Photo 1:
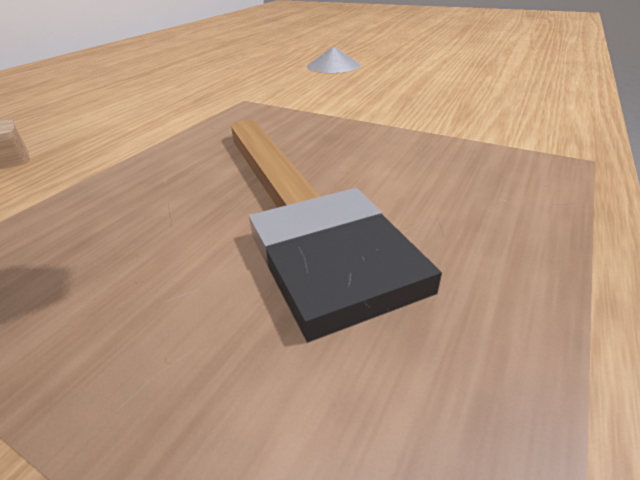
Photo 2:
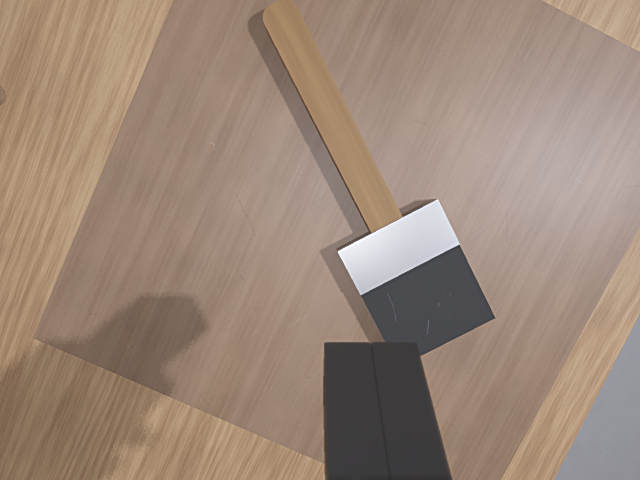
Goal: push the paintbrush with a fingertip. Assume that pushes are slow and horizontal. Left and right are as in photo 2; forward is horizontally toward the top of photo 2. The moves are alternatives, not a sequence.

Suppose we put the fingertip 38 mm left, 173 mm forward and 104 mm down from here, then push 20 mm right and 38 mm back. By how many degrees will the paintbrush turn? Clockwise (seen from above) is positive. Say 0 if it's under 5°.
0

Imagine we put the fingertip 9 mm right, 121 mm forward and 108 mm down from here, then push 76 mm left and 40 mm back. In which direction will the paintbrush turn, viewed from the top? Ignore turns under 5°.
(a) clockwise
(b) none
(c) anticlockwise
c

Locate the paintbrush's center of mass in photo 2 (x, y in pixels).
(384, 223)

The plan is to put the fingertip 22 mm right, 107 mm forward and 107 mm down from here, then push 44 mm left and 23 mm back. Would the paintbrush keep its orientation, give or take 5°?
No.

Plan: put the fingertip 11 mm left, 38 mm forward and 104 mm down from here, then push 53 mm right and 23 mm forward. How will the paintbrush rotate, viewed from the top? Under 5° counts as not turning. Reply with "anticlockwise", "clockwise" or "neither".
clockwise

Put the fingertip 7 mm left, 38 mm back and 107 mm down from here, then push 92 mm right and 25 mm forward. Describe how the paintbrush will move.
It slides, and turns counterclockwise by about 35° (seen from above).

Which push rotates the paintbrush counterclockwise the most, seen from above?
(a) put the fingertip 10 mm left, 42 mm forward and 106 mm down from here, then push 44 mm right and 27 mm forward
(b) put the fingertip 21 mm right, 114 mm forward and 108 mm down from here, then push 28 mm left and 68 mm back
(b)
